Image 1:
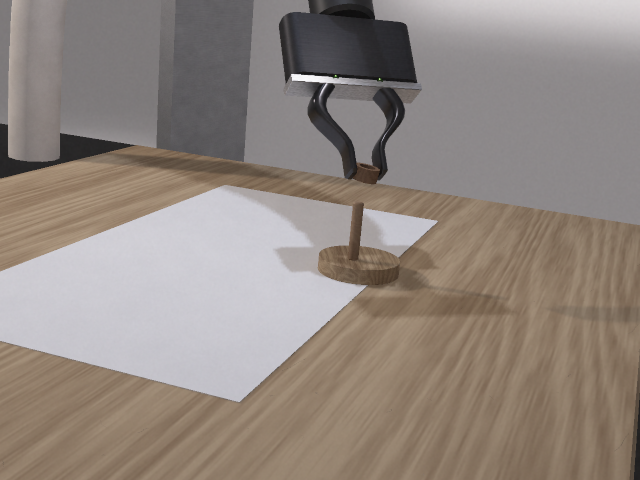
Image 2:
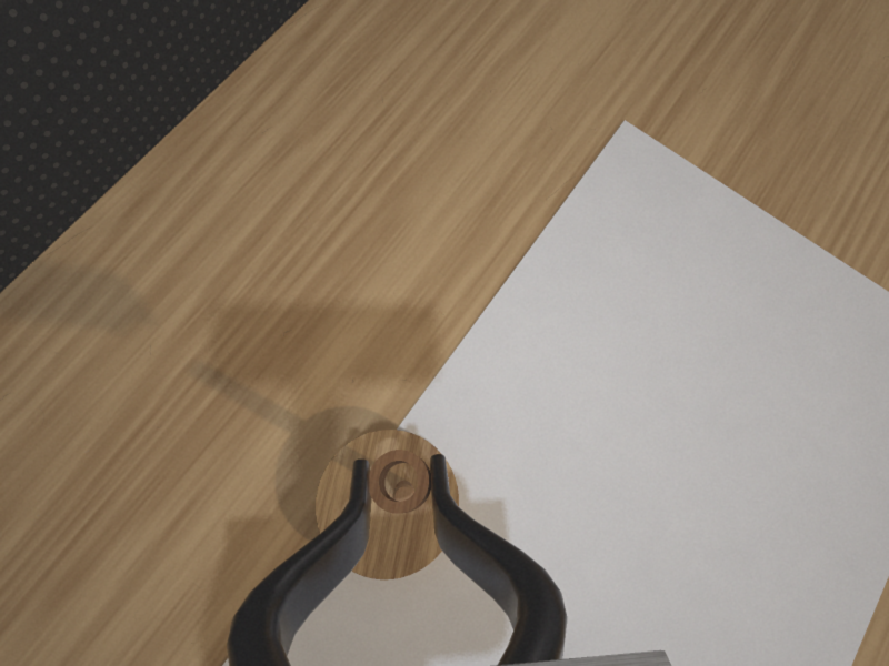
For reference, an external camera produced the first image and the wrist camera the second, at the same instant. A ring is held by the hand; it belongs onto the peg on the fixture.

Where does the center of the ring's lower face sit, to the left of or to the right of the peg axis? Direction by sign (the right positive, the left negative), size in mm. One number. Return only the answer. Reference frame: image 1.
+2.1
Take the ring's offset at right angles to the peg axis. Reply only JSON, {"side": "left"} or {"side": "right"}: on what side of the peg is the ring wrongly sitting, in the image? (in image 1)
{"side": "right"}
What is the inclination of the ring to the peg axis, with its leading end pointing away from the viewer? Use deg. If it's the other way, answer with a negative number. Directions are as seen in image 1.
+1
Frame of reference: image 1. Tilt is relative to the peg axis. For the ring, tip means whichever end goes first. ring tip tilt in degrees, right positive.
-9
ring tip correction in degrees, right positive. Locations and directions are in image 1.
9
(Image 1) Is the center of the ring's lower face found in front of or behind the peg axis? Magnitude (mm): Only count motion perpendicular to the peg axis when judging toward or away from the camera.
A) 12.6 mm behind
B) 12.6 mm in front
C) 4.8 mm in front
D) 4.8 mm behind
C
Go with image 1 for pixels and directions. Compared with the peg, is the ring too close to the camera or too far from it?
Too close
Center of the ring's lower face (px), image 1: [363, 180]
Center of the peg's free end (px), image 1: [358, 202]
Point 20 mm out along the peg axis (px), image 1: [361, 174]
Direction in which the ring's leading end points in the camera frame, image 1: [-0.24, 0.92, 0.30]
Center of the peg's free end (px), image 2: [404, 496]
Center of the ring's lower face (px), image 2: [403, 482]
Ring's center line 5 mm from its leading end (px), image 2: [400, 481]
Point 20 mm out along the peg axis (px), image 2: [404, 500]
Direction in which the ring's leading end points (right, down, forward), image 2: [0.07, 0.32, 0.94]
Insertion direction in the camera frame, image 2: [-0.08, 0.25, 0.96]
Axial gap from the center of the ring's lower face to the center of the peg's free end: 17.4 mm
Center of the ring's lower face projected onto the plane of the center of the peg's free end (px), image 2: [403, 480]
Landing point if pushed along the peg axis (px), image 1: [361, 204]
